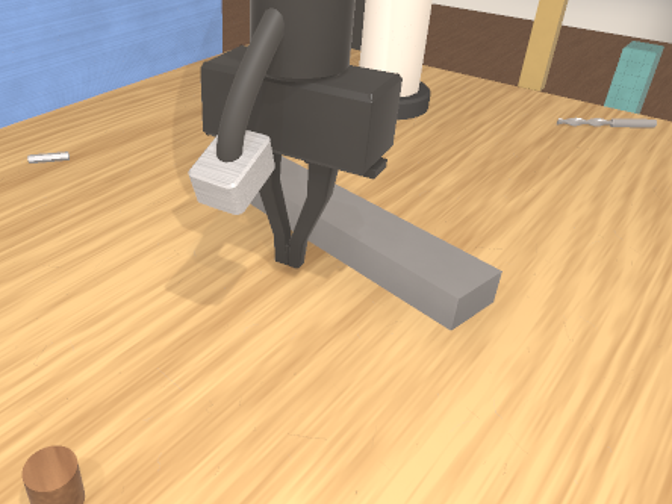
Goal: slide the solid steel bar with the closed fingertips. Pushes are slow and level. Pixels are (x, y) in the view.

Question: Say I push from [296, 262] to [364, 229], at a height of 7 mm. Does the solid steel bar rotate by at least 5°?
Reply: Yes.
